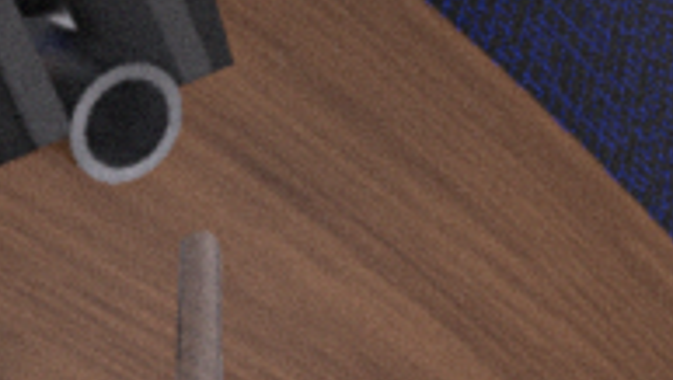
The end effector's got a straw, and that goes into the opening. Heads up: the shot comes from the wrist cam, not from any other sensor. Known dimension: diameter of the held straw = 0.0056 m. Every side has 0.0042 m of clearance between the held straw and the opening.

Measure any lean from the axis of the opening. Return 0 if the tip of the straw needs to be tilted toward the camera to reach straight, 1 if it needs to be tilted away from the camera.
0

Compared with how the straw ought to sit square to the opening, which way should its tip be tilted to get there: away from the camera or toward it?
Toward it

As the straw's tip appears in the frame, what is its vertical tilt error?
Tip tilted up

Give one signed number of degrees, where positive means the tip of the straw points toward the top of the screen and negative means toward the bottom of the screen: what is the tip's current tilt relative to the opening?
24.8

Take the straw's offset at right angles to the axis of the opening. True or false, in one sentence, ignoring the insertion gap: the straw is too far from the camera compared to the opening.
True, it is too far from the camera.

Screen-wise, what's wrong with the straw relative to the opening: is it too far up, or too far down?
It's too far down on the screen.

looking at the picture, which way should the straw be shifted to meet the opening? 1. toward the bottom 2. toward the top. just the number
2
